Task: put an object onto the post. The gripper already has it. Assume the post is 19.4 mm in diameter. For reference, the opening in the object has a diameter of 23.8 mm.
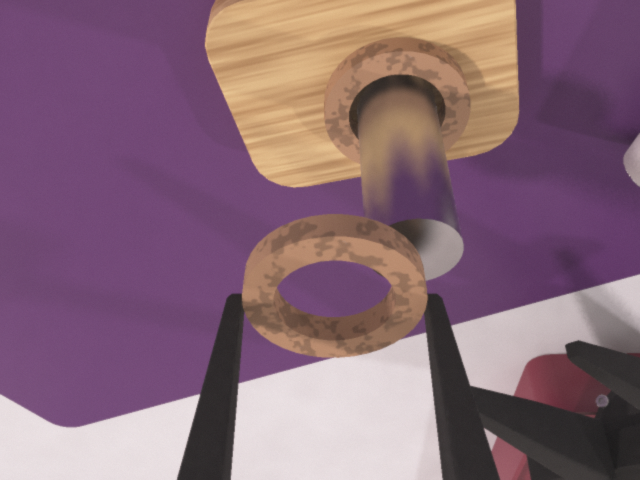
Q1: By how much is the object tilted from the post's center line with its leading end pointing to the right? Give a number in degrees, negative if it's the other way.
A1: 0

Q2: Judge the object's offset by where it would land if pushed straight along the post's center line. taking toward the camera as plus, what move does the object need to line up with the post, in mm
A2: +2.1 mm

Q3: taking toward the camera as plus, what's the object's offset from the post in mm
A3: -2.1 mm

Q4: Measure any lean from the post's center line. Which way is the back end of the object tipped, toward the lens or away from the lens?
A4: Toward the lens

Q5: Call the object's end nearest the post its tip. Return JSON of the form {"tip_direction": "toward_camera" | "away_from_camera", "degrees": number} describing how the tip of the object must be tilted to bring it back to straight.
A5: {"tip_direction": "toward_camera", "degrees": 4}

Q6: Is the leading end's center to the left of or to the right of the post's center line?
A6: left

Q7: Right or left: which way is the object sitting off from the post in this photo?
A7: left

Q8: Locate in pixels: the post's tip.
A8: (414, 252)

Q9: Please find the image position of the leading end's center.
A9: (334, 279)

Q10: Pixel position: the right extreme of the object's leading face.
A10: (423, 273)

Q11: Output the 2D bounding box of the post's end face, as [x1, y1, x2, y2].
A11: [366, 218, 463, 282]

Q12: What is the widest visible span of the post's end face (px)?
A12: 98 px

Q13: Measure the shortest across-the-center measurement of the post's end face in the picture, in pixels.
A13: 63 px

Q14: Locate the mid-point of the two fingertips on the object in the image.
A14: (334, 298)

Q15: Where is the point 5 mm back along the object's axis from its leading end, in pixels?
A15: (334, 298)

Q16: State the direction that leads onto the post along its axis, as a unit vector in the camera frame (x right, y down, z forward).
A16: [0.00, -0.74, 0.67]

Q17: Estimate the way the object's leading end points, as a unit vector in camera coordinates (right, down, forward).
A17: [0.00, -0.70, 0.72]

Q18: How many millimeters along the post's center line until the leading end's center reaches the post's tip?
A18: 3.8 mm

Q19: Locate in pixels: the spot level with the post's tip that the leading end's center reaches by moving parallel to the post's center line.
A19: (333, 264)
